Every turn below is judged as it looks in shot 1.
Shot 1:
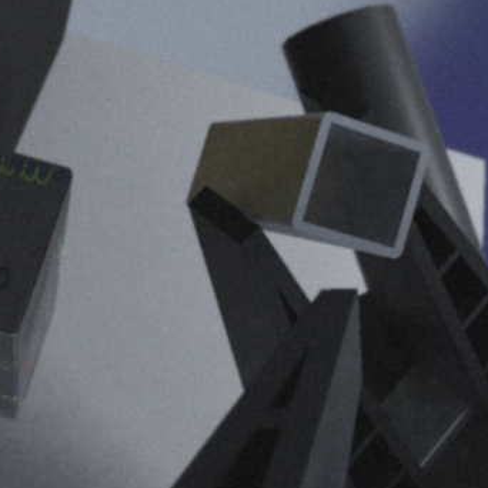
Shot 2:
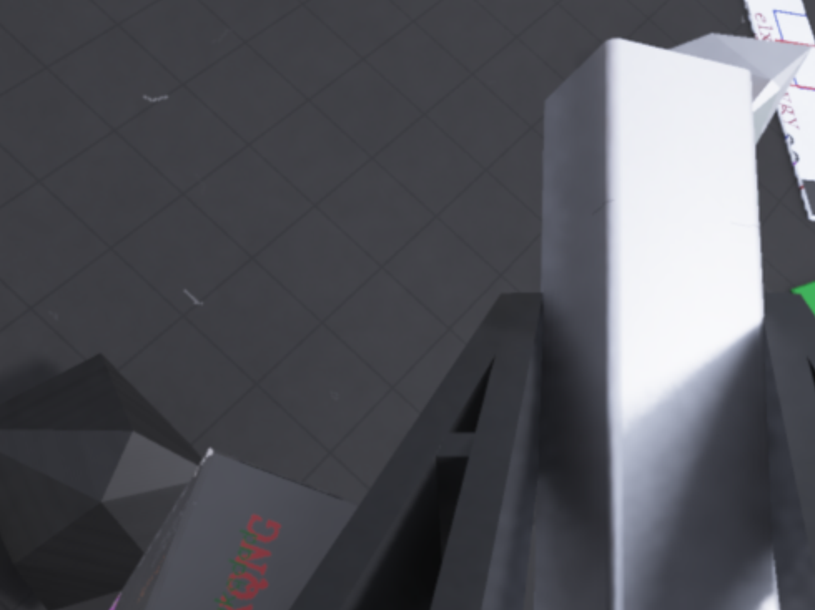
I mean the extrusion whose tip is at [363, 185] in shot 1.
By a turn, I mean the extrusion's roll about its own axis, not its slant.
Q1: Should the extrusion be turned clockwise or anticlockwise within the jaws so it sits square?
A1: Clockwise
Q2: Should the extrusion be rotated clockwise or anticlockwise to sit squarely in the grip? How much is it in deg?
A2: Clockwise, 28.1°
